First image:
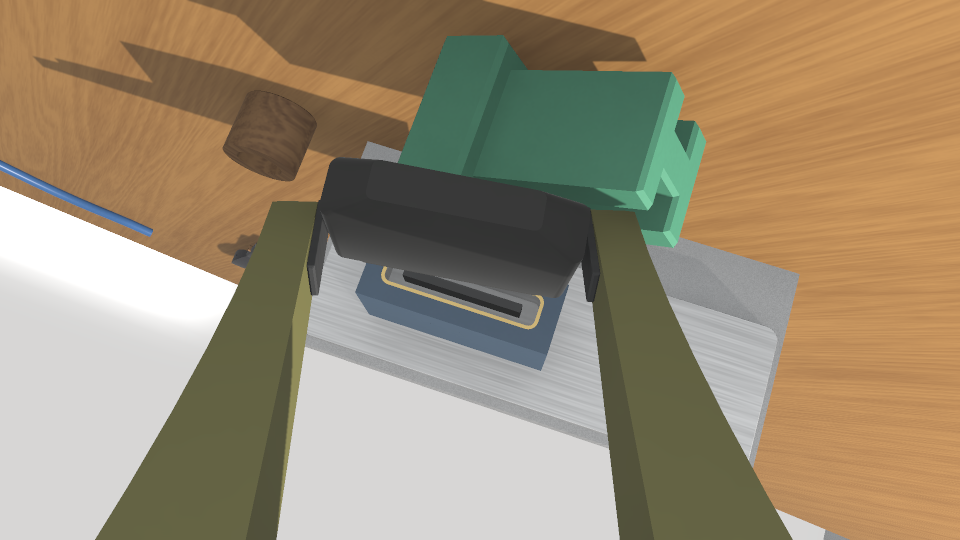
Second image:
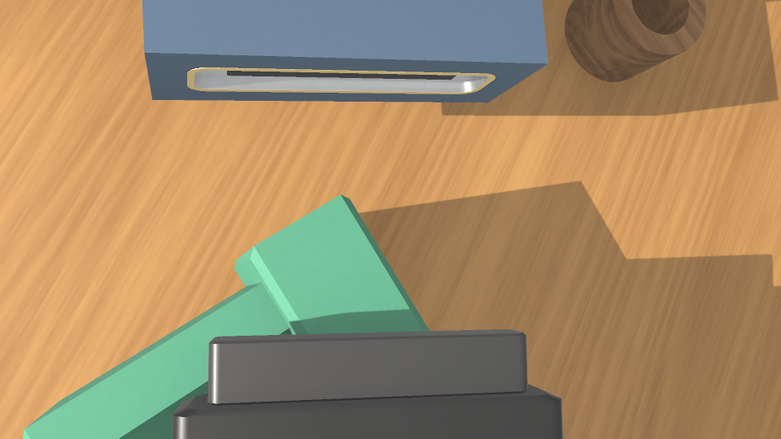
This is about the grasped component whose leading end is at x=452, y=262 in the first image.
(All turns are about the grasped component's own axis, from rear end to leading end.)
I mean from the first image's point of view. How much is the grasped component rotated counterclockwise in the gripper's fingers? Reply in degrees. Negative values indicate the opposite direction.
-10
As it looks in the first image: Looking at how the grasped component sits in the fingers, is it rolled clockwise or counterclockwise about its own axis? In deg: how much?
Clockwise, 10°
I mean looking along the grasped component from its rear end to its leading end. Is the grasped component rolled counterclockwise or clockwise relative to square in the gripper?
Clockwise
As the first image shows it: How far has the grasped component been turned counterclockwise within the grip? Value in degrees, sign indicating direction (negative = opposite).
-10
